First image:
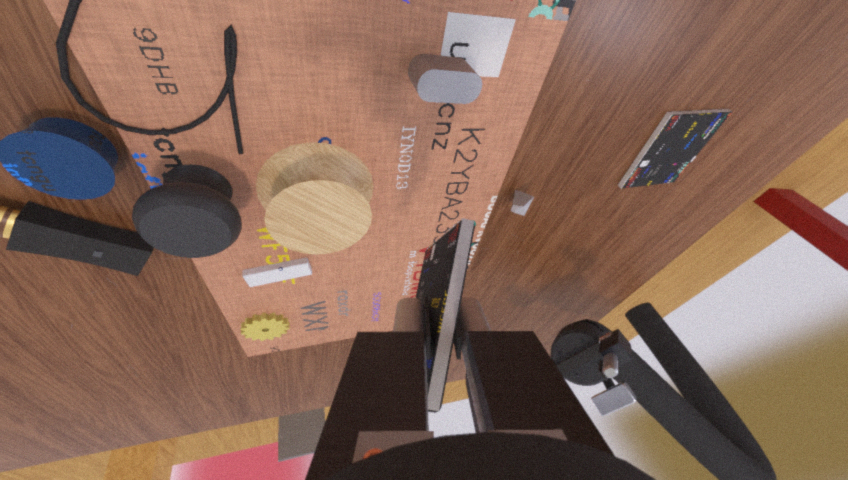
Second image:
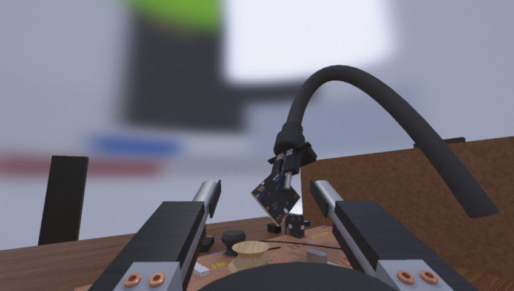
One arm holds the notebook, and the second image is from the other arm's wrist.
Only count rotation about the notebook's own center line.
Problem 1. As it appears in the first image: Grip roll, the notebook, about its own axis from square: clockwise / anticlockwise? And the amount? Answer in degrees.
clockwise, 12°
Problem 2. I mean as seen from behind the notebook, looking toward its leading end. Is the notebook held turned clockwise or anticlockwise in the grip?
clockwise
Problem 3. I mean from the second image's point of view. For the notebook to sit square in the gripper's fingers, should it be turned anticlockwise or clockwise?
clockwise
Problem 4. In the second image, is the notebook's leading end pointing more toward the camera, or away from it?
toward
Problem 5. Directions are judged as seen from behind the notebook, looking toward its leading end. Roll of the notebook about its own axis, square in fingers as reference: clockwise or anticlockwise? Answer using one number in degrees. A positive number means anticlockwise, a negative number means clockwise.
-12
